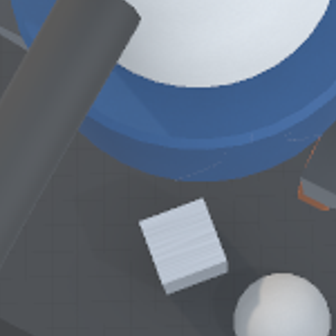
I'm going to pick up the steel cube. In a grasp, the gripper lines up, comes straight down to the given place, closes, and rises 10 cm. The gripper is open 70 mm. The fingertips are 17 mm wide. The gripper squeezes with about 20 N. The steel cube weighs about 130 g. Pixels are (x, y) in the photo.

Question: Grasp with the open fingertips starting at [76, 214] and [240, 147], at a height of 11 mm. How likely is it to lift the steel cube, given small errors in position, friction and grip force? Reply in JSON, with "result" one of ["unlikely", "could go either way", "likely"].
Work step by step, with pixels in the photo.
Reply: Way in: clear.
Between the pads: nothing. They close 7 mm to the side of it.
Answer: {"result": "unlikely"}
